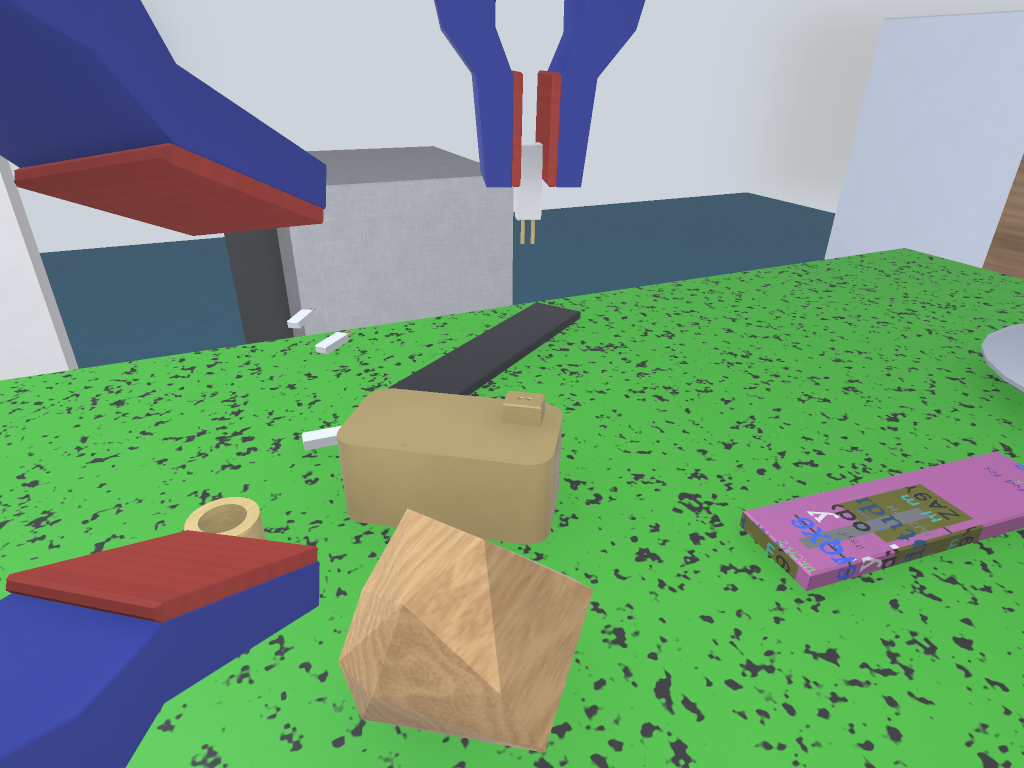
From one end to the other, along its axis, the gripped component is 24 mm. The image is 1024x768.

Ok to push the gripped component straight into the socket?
Not yet. Roll the gripped component 16.6 deg clockwise, as seen from its top. Then push it straight in.

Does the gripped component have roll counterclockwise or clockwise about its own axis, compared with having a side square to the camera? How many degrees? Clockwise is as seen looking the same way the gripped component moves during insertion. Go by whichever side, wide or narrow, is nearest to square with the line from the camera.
Unclear from this view: probably between 2.0 deg clockwise and 32.0 deg counterclockwise. A closer look or another angle would help.

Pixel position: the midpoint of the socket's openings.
[524, 398]

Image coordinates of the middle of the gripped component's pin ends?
[527, 243]

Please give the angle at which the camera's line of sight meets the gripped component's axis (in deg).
76.0 deg

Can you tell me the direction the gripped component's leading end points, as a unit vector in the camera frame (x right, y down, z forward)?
[0.00, 0.89, 0.45]

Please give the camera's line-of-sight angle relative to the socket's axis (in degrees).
61.5 deg

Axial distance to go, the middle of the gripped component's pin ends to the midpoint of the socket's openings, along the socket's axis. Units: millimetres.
44.5 mm

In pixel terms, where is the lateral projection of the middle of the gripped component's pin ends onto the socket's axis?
[527, 243]

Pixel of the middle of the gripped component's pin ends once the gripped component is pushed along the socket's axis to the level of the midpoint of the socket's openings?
[524, 398]
